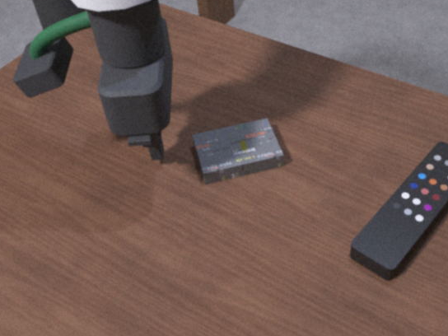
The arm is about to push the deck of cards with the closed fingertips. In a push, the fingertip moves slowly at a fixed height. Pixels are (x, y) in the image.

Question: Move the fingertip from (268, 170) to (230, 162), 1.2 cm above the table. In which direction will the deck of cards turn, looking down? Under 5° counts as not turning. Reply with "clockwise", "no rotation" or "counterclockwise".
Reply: clockwise
